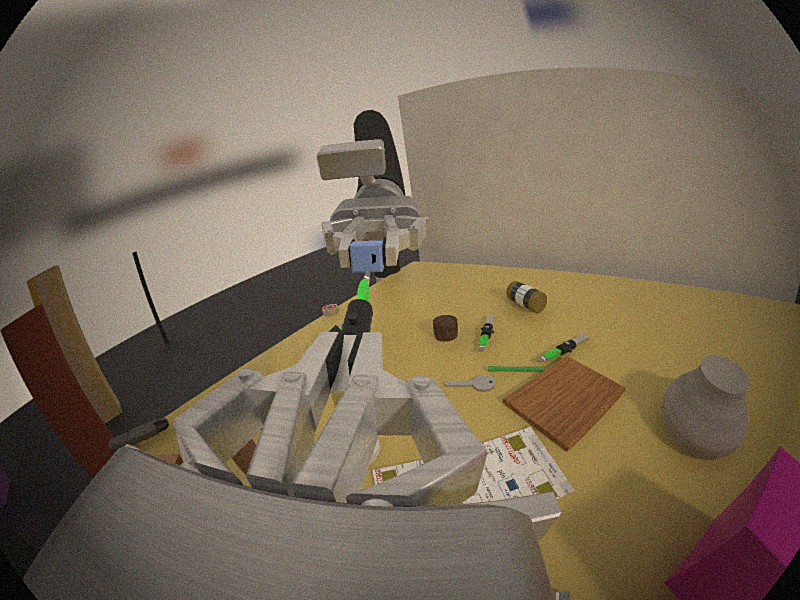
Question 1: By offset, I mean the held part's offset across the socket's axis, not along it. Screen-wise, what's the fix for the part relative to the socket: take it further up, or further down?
Take it further up on the screen.
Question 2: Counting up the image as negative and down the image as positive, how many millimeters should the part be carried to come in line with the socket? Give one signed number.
-2.0 mm
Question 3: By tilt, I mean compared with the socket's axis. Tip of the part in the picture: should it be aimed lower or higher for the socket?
lower
